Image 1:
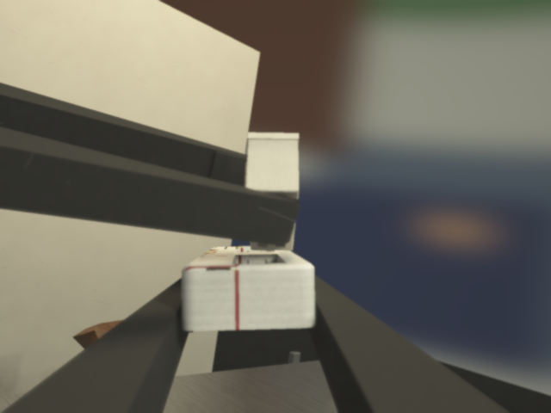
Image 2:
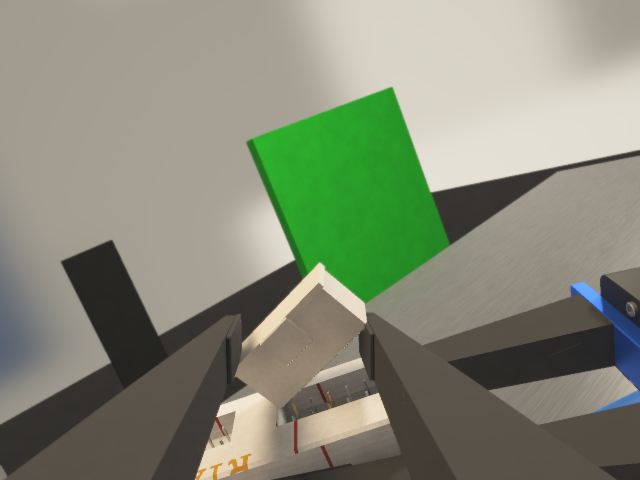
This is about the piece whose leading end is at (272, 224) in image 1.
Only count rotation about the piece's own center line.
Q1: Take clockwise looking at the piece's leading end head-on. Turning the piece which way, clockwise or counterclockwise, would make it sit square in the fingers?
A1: clockwise
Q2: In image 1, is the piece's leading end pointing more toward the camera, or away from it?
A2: toward
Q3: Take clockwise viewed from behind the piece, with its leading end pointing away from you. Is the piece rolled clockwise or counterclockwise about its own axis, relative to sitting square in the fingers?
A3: clockwise
